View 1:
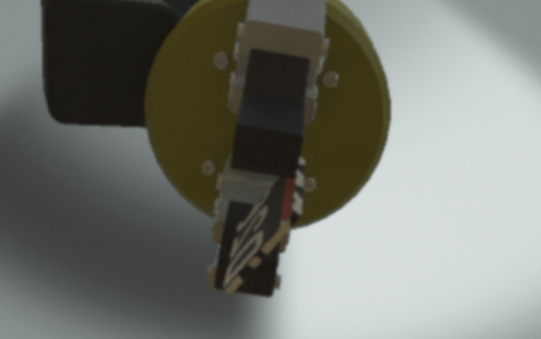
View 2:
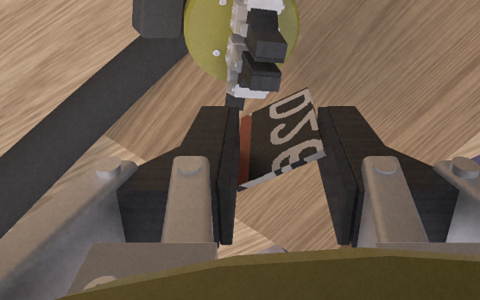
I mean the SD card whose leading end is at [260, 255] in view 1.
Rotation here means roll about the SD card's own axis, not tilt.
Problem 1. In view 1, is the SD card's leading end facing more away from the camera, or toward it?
toward

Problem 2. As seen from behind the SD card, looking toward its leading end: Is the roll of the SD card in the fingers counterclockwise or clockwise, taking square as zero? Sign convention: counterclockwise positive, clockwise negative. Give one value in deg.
29

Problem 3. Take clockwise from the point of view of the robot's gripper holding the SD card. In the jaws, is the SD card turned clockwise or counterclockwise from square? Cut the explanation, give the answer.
counterclockwise

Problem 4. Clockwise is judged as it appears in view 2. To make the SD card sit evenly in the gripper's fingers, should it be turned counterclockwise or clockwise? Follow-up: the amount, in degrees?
clockwise, 29°
